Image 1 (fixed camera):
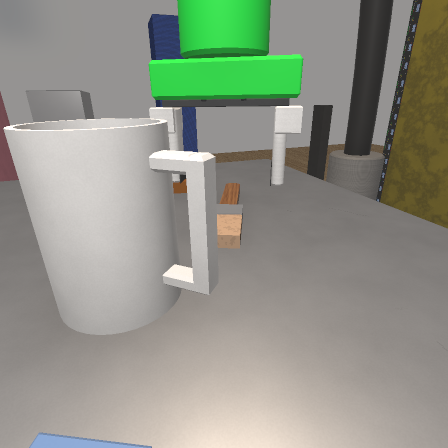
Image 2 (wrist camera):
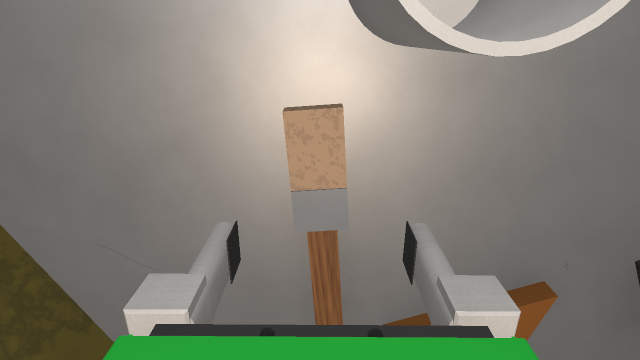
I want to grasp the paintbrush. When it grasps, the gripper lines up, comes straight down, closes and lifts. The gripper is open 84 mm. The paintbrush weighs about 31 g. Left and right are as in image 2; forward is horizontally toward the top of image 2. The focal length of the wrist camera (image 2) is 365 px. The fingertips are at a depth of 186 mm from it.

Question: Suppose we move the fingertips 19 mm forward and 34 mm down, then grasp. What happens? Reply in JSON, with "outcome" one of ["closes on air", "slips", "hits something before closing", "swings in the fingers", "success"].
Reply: {"outcome": "success"}

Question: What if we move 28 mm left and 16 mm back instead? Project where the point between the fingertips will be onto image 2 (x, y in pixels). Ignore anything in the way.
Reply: (267, 266)

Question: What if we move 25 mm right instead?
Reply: (370, 241)

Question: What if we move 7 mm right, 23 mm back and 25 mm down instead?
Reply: (333, 252)

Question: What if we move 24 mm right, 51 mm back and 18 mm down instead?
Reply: (360, 299)
